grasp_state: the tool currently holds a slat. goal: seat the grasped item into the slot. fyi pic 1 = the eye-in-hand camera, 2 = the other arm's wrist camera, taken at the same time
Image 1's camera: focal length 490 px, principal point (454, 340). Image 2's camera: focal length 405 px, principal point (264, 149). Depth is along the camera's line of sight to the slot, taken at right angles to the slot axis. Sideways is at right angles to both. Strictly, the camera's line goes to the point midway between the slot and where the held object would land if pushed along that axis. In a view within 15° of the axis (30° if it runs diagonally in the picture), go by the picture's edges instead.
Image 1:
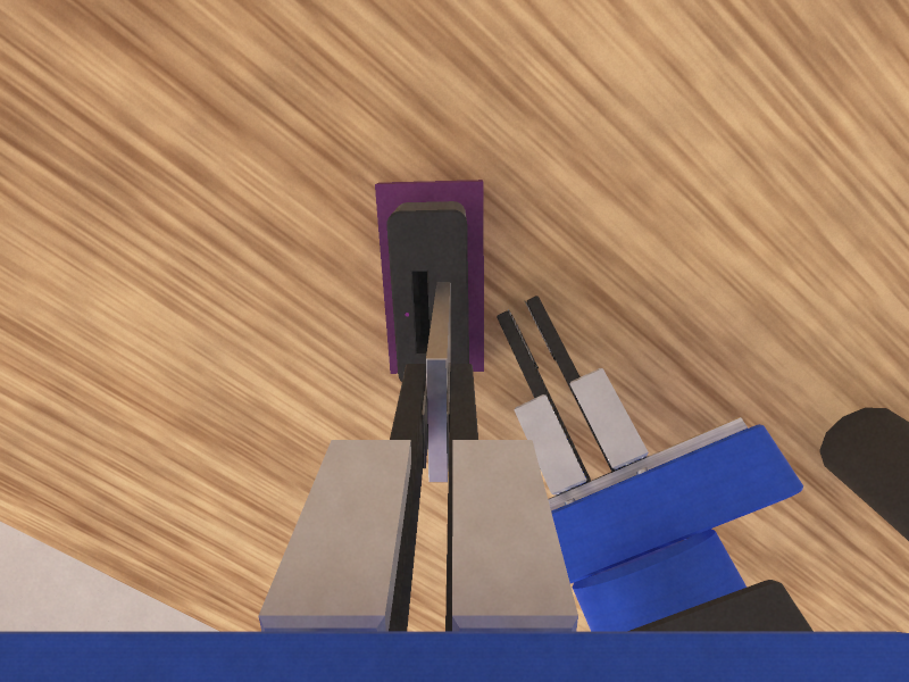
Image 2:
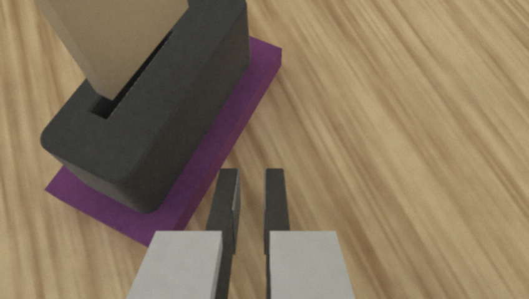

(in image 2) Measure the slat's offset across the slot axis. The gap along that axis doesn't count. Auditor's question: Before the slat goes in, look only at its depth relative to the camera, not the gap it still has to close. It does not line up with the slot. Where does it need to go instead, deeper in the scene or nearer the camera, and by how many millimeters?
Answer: Deeper in the scene, 9 mm

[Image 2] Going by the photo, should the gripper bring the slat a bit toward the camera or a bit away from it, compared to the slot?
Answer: A bit away from the camera, 9 mm.

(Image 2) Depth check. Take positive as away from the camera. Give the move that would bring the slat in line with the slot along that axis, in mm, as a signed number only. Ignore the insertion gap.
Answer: +9

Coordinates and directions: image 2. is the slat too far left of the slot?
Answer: no
